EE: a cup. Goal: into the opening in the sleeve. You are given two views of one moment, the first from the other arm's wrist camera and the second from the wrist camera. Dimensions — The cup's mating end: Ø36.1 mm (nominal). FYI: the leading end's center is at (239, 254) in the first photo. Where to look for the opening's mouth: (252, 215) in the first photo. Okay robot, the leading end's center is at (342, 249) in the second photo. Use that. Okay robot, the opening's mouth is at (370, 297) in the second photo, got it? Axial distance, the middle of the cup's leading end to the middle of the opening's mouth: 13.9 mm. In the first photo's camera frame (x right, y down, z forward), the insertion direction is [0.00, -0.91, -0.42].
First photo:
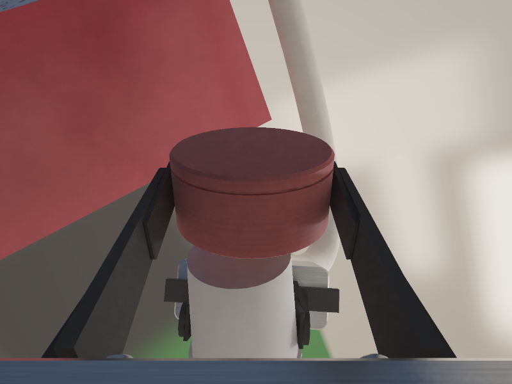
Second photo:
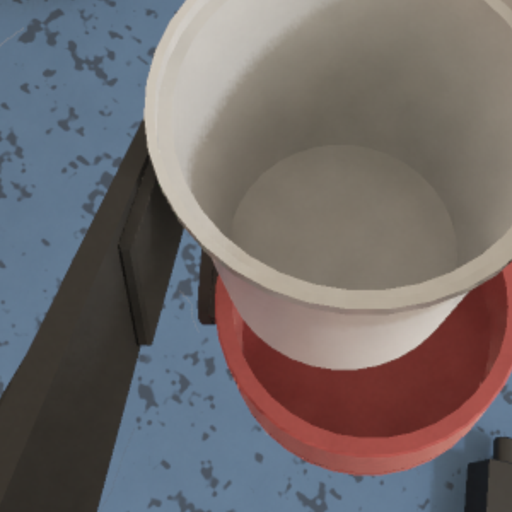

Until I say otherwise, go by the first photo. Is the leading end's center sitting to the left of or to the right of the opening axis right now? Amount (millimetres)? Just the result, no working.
Left, 4.8 mm
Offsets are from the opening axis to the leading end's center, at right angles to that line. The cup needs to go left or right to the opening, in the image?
Right
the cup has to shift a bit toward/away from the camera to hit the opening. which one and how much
away, 2.6 mm
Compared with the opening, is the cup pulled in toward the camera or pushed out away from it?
Pulled in
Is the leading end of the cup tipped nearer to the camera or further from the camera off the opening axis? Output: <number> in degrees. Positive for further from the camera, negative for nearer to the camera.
0
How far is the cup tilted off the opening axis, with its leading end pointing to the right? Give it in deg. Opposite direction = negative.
-2
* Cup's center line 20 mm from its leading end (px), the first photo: (242, 298)
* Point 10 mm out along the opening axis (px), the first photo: (252, 240)
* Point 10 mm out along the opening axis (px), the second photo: (372, 277)
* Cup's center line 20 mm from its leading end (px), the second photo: (349, 197)
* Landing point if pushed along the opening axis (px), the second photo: (342, 278)
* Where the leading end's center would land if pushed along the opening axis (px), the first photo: (238, 219)
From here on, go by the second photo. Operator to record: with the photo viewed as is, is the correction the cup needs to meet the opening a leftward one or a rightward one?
Rightward
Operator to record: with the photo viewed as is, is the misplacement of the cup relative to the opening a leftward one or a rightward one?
Leftward
